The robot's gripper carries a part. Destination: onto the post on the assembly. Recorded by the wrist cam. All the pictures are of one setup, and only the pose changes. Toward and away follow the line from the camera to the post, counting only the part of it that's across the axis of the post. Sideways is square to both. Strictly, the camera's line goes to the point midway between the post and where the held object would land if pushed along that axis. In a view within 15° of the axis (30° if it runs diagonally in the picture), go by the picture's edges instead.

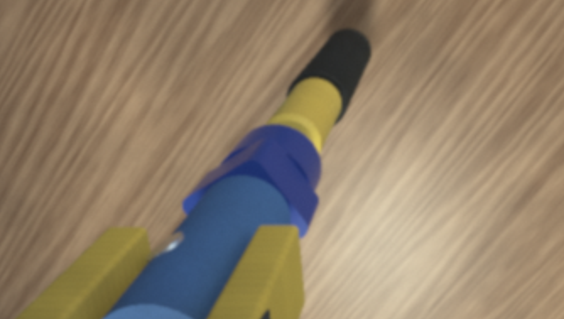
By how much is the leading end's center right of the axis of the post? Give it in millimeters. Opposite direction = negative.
0.3

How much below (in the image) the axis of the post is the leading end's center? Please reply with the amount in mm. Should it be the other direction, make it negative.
0.2
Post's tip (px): (289,144)

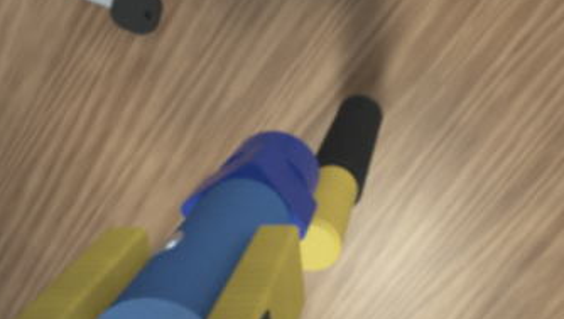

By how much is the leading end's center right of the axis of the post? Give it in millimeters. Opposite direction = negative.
-17.9

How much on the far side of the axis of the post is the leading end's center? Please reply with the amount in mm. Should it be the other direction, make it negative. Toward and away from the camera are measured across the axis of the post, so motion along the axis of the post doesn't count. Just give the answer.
-24.2
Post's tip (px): (310,247)

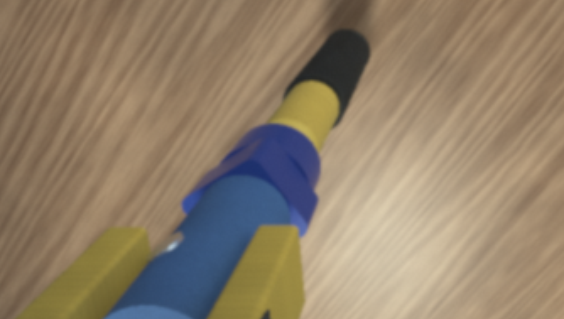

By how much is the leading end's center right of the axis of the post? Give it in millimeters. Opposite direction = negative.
0.0

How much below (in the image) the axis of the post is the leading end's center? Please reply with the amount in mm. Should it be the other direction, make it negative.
0.2
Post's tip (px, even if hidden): (284,151)

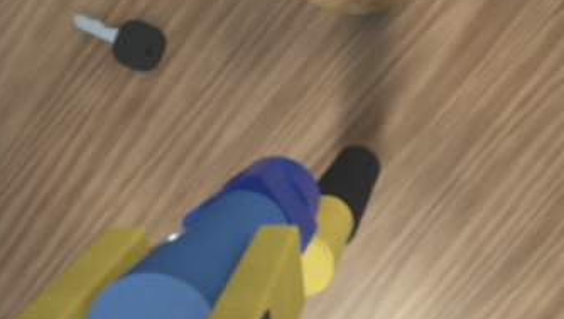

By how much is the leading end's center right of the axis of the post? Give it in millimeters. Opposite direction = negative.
-5.8

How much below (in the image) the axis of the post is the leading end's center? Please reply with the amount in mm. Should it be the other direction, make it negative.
-19.1
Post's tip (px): (300,266)
